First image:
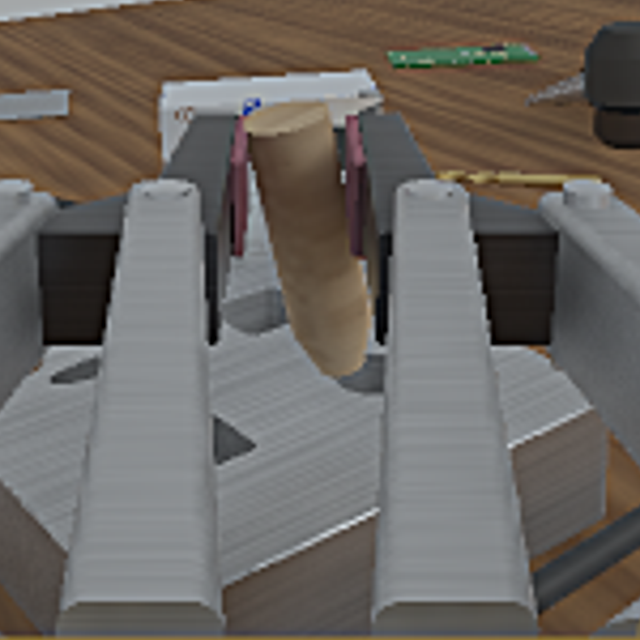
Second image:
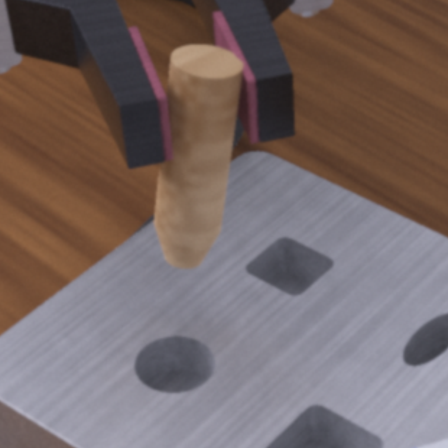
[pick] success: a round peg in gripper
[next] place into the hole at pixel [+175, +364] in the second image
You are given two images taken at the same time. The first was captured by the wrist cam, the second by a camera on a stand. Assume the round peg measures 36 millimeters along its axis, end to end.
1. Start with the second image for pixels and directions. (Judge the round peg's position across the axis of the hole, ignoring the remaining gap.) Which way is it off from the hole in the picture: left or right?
Right
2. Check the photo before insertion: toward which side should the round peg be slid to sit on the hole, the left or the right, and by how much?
The left, 2.3 mm
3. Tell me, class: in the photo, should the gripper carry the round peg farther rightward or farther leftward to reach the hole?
It should carry it farther leftward.
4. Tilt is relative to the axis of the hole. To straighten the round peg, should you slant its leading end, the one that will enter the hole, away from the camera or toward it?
away
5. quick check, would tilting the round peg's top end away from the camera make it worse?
yes
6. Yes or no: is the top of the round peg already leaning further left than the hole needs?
no
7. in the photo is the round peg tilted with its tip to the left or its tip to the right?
left
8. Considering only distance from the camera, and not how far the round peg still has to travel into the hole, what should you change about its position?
Move it closer to the camera
